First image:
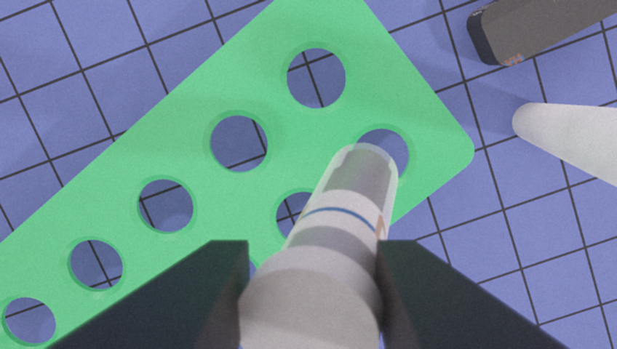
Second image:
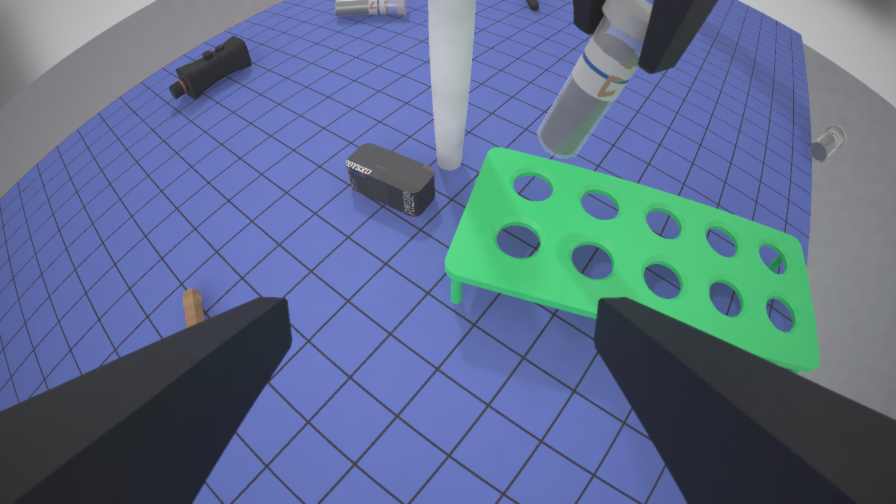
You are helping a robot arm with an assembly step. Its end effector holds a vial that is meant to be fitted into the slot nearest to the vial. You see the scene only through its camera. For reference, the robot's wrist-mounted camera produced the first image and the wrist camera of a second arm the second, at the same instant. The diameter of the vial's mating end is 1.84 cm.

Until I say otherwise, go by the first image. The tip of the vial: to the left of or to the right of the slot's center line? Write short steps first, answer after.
Leading end at (363, 174), slot at (381, 158)
Gap along the axis ≈ 32.0 mm
Pushed straight in, it lands at (355, 154)
Its miss has a component of 26.2 px left
Scale that way ≈ 3.1 px/mm
Offset = 26.2 / 3.1 = 8.5 mm
Final answer: left

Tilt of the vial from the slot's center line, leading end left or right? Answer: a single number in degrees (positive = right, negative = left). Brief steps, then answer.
Leading end at (363, 174)
50 mm back along its center line: (326, 275)
If it were straight, that would be at (386, 235)
The difference has a component of 59.2 px left
At about 5.75 px/mm, that's 59.2 / 5.75 = 10.3 mm
Its back end leans asin(10.3 / 50) = 12° that way, so its leading end points right
Final answer: 12

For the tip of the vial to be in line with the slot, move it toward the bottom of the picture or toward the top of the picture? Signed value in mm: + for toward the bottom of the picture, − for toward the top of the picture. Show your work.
Leading end at (363, 174), slot at (381, 158)
Gap along the axis ≈ 32.0 mm
Pushed straight in, it lands at (355, 154)
Its miss has a component of 4.2 px toward the top of the picture
Scale that way ≈ 3.06 px/mm
Offset = 4.2 / 3.06 = 1.4 mm
Final answer: 1.4

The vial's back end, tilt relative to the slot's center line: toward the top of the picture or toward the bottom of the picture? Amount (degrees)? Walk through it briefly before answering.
Leading end at (363, 174)
50 mm back along its center line: (326, 275)
If it were straight, that would be at (386, 235)
The difference has a component of 43.0 px toward the bottom of the picture
At about 5.43 px/mm, that's 43.0 / 5.43 = 7.9 mm
Its back end leans asin(7.9 / 50) = 9° that way, so its leading end points toward the top of the picture
Final answer: down, 9°
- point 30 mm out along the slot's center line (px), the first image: (394, 178)
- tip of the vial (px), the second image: (556, 142)
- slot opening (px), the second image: (533, 183)
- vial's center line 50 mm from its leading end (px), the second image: (618, 46)
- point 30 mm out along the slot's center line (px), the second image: (544, 133)
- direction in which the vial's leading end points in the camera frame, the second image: [-0.25, 0.48, 0.84]
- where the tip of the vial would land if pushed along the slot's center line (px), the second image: (543, 196)

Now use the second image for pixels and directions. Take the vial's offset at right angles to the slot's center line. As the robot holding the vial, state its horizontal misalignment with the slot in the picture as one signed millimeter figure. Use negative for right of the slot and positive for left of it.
-5.6 mm

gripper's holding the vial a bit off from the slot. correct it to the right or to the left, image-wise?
to the left
